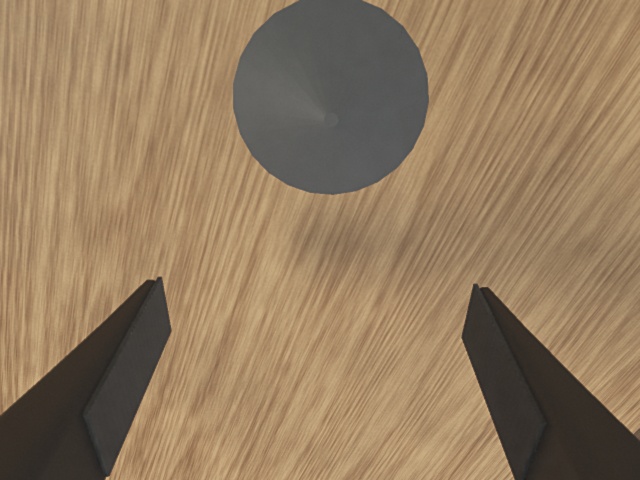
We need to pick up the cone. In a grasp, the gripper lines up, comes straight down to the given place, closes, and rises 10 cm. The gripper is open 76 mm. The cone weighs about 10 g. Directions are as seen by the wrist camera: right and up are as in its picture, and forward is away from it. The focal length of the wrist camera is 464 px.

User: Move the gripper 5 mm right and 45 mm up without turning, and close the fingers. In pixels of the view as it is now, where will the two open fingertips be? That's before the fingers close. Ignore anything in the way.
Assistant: (187, 127) and (487, 134)

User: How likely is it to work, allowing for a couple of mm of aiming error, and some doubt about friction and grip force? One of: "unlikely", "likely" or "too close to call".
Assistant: unlikely

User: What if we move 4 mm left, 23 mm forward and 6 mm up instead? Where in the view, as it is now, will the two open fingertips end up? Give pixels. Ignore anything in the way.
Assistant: (177, 273) and (428, 278)

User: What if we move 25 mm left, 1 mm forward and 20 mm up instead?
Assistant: (72, 225) and (369, 232)

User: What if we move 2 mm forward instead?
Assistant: (169, 303) and (464, 310)

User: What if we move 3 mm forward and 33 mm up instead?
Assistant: (171, 174) and (463, 181)

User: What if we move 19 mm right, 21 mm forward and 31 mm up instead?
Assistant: (255, 192) and (509, 198)
